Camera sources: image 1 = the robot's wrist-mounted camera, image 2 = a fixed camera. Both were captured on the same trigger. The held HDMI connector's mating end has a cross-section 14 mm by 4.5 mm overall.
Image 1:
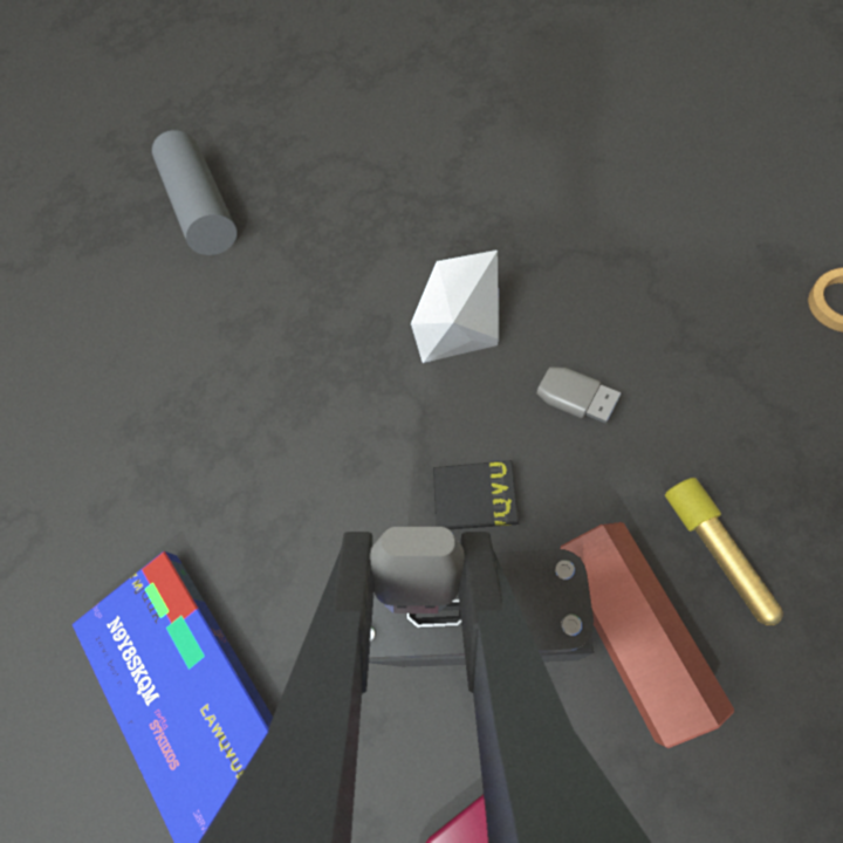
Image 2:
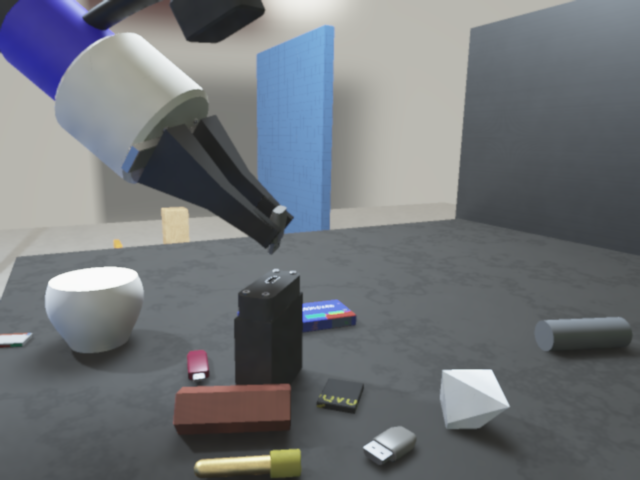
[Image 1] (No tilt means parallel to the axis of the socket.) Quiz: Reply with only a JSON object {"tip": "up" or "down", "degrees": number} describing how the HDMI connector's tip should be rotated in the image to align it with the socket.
{"tip": "up", "degrees": 14}
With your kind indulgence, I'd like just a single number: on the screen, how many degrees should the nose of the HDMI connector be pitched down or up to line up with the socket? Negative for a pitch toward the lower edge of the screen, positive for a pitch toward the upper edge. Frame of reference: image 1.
+14°
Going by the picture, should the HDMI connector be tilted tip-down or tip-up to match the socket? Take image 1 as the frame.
tip-up
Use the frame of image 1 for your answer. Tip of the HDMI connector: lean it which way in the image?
Right
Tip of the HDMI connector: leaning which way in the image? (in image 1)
Left
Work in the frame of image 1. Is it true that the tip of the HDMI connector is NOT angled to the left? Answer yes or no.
no
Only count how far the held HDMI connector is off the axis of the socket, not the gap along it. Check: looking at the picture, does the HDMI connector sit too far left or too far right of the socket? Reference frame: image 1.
Too far left
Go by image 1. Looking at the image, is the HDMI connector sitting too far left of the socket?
Yes
